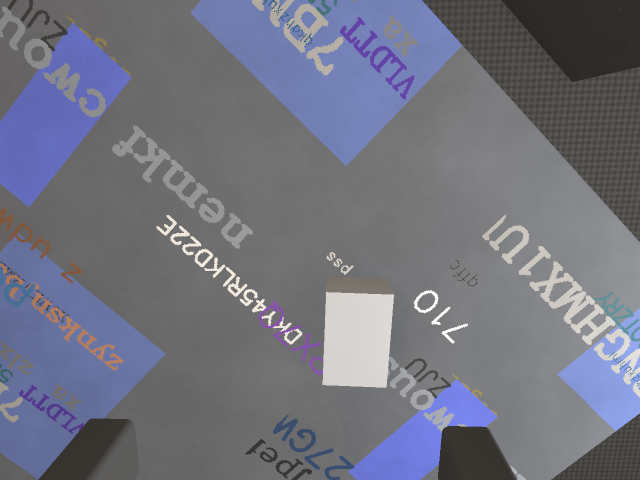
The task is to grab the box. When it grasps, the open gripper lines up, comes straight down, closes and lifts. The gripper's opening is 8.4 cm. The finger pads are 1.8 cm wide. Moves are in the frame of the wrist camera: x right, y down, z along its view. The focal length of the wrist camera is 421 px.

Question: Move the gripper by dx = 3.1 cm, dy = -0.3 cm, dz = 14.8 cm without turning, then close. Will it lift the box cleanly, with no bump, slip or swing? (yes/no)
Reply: yes
